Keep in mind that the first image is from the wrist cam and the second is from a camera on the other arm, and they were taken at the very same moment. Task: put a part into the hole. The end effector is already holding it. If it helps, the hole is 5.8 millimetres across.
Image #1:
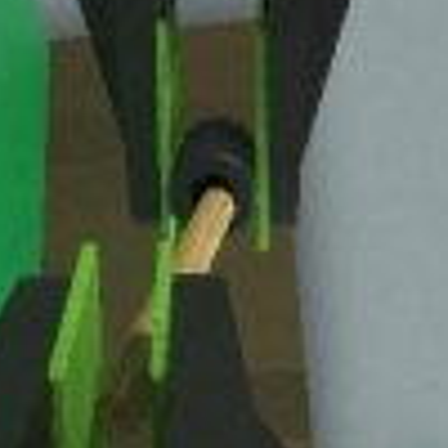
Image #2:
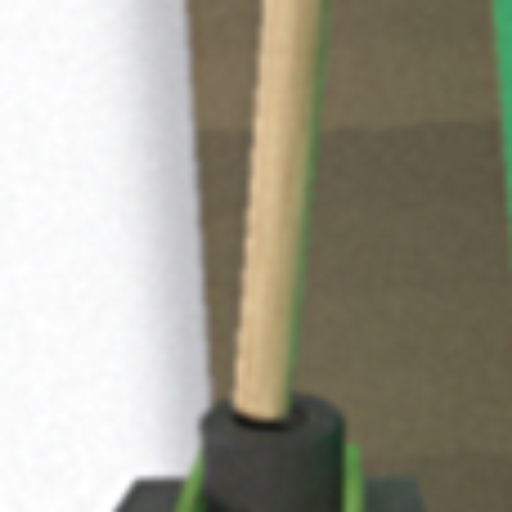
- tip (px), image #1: [217, 206]
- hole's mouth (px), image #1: [212, 198]
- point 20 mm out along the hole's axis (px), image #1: [205, 246]
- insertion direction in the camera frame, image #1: [0.03, -0.40, 0.91]
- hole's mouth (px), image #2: [271, 416]
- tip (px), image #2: [263, 406]
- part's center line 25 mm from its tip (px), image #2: [293, 51]
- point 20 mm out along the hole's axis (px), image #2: [261, 139]
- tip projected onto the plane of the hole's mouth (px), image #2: [263, 411]
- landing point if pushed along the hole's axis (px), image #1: [217, 205]
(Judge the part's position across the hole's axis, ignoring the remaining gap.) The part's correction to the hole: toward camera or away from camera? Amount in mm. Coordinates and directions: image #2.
Toward camera, 0.9 mm.
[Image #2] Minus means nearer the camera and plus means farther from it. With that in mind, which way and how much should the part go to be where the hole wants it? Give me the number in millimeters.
-0.9 mm
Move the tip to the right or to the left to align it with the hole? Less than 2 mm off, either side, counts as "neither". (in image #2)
neither
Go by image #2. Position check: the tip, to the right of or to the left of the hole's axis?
left
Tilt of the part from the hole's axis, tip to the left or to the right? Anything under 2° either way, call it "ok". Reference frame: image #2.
left
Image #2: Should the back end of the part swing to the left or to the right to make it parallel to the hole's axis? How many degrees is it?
left, 7°
